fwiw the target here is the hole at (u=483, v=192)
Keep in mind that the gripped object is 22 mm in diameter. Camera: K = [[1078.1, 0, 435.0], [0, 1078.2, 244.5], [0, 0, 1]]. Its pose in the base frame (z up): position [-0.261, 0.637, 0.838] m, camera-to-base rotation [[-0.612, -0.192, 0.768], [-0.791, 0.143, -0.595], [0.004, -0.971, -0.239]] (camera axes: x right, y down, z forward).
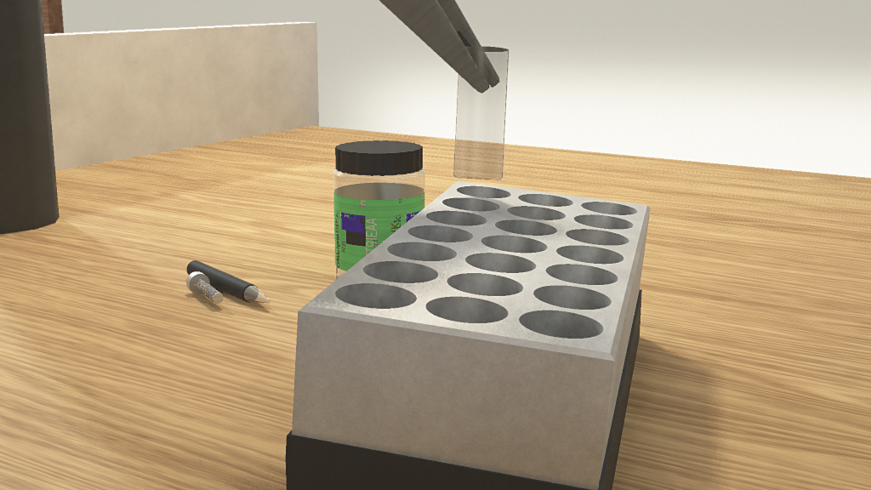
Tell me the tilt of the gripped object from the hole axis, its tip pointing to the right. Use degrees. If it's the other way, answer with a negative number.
3

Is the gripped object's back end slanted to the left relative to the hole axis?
yes

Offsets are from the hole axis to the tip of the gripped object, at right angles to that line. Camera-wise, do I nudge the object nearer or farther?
farther

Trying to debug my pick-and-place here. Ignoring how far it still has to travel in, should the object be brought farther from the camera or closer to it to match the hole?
Farther

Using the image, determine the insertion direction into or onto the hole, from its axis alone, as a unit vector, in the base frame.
[0.06, 0.05, -1.00]

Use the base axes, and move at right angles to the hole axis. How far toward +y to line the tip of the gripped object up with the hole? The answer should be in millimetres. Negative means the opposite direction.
-13.4

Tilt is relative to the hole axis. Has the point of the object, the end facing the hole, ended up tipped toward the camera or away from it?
Toward the camera

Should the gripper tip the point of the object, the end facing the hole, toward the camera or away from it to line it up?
Away from it

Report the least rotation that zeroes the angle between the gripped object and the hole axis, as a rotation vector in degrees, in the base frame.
[-5, -10, -1]

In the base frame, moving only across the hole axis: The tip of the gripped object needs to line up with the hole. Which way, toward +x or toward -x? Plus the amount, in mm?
10.6 mm +x

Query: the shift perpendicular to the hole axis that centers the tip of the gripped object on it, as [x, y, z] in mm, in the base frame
[10.6, -13.4, 0.0]
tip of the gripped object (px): x=478, y=178
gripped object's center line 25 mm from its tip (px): x=480, y=122
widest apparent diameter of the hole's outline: 55 px
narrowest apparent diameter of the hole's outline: 11 px
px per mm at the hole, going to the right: 2.2
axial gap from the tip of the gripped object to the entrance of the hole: 9.2 mm
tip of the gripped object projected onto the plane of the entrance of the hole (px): x=476, y=199
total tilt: 11°
